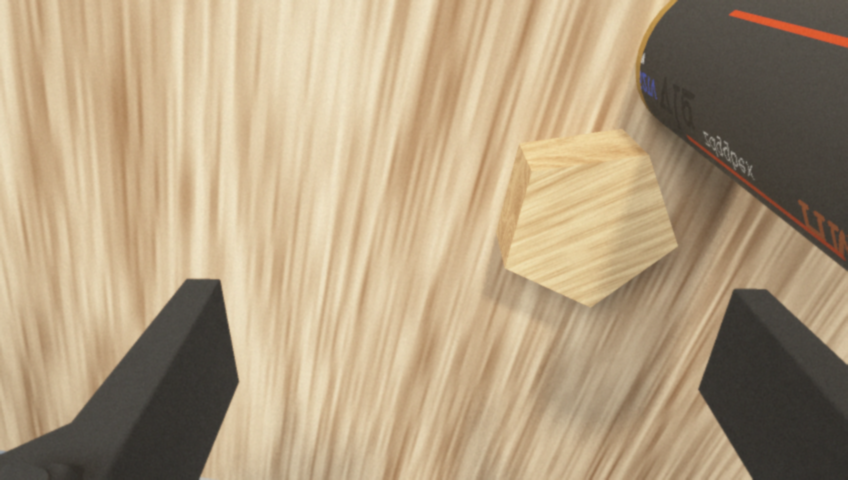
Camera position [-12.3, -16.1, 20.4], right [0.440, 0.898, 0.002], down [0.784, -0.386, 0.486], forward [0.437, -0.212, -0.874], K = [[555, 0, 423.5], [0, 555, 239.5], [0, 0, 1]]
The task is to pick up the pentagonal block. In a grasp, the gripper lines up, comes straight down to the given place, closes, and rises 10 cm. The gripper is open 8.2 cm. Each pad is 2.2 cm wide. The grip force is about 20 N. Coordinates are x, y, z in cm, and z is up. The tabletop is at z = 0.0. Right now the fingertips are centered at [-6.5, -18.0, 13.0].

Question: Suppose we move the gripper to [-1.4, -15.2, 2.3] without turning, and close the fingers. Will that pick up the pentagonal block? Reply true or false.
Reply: true
